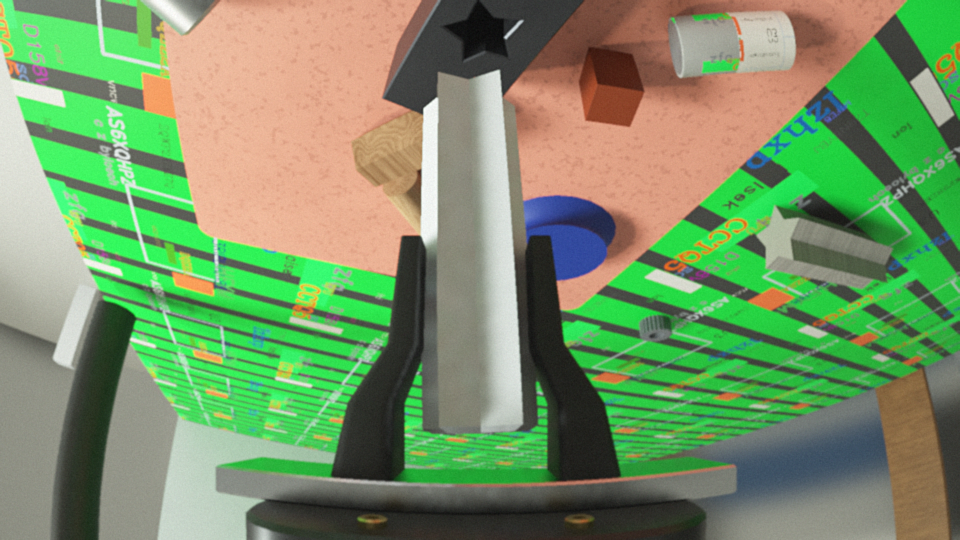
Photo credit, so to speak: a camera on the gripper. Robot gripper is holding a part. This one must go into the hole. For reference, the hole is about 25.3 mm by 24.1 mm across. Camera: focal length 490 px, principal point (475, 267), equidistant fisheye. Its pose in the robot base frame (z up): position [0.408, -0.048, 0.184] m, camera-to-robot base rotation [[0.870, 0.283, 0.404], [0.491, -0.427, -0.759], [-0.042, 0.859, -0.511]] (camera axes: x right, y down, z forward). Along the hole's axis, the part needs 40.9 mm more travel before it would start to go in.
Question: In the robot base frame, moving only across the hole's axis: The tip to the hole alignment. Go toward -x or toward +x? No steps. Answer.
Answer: +x
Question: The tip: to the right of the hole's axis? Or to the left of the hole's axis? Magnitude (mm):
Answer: left, 2.8 mm
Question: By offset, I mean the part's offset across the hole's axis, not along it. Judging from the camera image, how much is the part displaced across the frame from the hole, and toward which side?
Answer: 2.8 mm toward the left
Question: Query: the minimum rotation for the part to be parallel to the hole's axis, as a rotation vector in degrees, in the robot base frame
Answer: [-7, -9, 0]
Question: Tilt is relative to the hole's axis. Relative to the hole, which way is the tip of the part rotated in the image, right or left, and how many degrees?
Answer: Left, 5 degrees
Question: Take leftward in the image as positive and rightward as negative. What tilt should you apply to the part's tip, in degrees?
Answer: -5°
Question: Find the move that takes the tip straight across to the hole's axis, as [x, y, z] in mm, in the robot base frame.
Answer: [5.2, -4.3, 0.0]
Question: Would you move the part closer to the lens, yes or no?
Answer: No
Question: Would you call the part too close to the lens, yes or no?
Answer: Yes
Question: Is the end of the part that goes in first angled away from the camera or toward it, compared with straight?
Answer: toward
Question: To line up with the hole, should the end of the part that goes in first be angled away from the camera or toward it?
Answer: away
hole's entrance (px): (482, 34)
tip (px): (469, 94)
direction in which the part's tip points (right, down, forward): [-0.03, -0.94, 0.35]
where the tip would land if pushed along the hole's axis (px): (475, 18)
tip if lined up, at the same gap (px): (478, 111)
